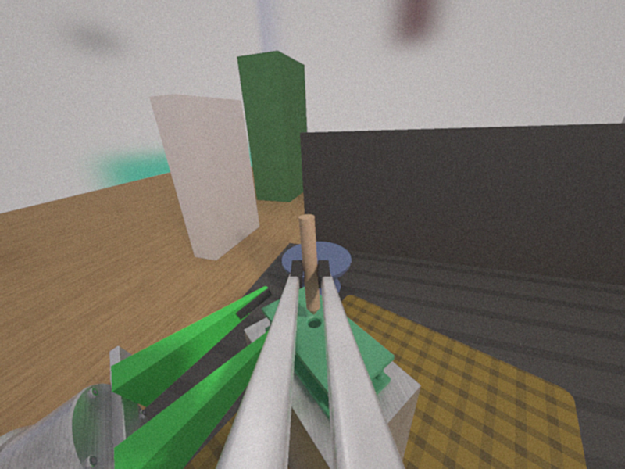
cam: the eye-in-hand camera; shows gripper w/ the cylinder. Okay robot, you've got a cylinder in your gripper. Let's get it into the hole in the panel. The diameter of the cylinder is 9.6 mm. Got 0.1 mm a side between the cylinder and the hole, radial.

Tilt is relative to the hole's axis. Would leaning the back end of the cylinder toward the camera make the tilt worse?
No
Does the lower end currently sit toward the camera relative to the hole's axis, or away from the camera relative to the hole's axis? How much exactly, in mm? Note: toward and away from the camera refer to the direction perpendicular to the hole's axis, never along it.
toward, 0.8 mm
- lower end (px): x=313, y=313
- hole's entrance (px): x=314, y=321
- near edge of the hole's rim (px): x=314, y=327
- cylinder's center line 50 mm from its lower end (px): x=308, y=249
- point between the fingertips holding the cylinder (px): x=310, y=265
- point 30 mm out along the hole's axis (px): x=312, y=288
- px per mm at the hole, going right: 1.4
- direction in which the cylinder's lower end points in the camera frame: [0.07, 0.94, 0.34]
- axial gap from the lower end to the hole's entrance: 8.8 mm
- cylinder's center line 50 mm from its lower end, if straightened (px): x=310, y=252
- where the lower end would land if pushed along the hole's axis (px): x=314, y=322
